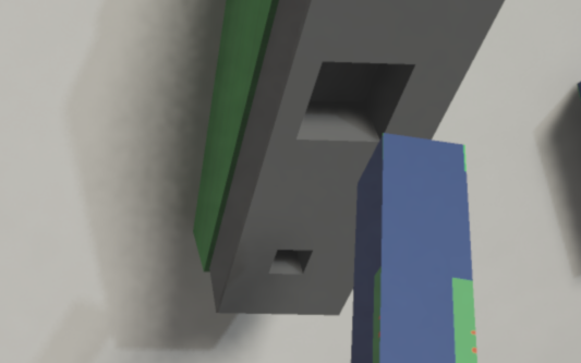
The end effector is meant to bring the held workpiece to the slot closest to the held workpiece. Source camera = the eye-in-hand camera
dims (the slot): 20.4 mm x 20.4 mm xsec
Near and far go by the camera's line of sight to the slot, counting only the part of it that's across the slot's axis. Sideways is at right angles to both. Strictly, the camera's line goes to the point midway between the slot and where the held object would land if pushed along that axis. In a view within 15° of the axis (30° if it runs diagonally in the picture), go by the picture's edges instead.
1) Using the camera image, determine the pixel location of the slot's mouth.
[353, 103]

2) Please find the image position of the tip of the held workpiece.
[408, 162]

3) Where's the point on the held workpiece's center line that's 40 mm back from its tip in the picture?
[409, 339]

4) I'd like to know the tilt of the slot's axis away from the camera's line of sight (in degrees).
39°

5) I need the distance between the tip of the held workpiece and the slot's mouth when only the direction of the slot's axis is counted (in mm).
25.8 mm

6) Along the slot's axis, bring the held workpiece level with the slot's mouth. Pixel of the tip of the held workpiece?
[374, 87]

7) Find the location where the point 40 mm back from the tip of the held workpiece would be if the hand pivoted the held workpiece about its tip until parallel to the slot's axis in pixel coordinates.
[480, 321]

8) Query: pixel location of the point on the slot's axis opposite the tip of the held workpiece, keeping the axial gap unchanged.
[383, 178]

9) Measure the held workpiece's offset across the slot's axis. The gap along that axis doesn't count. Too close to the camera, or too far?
Too close.

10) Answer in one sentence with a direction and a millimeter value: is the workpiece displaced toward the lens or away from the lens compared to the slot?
It is displaced 1.5 mm toward the lens.

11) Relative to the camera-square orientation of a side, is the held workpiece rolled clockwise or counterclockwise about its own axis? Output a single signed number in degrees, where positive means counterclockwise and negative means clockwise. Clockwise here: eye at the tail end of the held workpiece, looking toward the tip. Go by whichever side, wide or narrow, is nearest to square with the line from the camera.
-21

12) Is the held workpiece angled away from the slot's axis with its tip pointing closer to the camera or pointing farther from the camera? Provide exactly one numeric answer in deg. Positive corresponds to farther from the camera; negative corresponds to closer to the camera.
-2

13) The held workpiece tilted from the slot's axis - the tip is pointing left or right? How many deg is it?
right, 16°

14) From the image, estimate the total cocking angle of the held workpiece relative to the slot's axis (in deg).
16°
